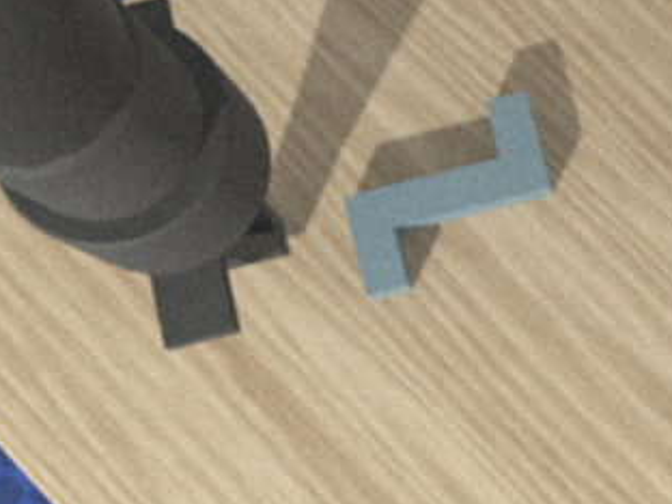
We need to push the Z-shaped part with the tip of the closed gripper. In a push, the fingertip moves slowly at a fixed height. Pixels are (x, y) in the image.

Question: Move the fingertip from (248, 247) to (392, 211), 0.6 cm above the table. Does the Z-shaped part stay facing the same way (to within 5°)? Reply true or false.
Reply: true
